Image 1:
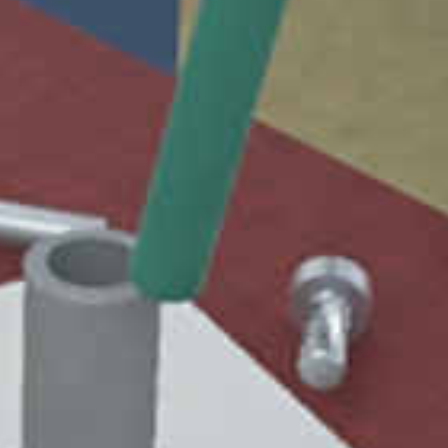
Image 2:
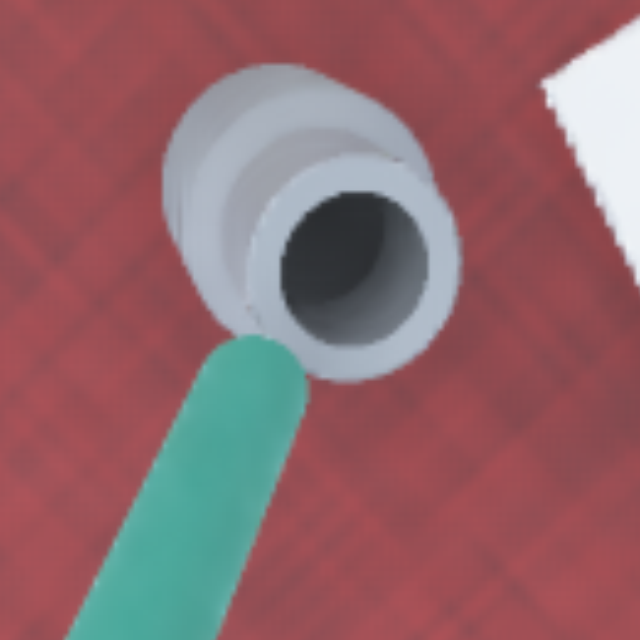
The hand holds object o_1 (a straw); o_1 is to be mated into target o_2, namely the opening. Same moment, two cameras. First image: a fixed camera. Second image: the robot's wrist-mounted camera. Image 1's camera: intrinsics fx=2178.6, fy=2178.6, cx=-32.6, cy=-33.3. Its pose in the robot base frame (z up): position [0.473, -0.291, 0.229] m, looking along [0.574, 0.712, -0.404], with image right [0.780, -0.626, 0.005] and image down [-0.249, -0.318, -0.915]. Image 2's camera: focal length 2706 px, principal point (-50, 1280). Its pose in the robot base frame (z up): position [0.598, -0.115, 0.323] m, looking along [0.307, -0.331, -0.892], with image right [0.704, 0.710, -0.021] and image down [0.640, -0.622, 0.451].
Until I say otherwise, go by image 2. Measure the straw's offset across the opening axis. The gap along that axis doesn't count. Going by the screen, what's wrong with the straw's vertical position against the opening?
It's low

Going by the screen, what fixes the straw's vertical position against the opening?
Bring it higher

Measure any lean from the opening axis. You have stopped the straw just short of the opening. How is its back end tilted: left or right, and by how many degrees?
Left, 12°

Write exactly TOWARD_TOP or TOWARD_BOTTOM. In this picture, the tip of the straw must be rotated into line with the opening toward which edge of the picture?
TOWARD_BOTTOM

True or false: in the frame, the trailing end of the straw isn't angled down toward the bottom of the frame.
False
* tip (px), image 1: (166, 276)
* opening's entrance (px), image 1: (94, 262)
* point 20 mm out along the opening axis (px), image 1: (98, 124)
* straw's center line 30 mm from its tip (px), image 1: (217, 92)
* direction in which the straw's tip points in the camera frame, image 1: [-0.15, 0.79, 0.60]
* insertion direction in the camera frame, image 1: [-0.01, 0.91, 0.40]
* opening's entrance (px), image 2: (354, 270)
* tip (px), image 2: (252, 391)
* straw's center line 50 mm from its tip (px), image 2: (150, 622)
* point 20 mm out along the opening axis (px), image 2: (383, 300)
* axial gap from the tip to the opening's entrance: 4 mm
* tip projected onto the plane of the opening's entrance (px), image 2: (248, 384)
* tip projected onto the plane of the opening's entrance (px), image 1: (164, 302)

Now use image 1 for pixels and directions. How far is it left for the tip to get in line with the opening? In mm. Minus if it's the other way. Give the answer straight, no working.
9

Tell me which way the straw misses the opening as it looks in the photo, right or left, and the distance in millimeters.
Right, 9 millimeters

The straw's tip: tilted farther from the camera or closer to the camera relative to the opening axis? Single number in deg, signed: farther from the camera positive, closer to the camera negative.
12

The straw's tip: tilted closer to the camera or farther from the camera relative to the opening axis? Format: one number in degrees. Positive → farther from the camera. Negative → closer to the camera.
12
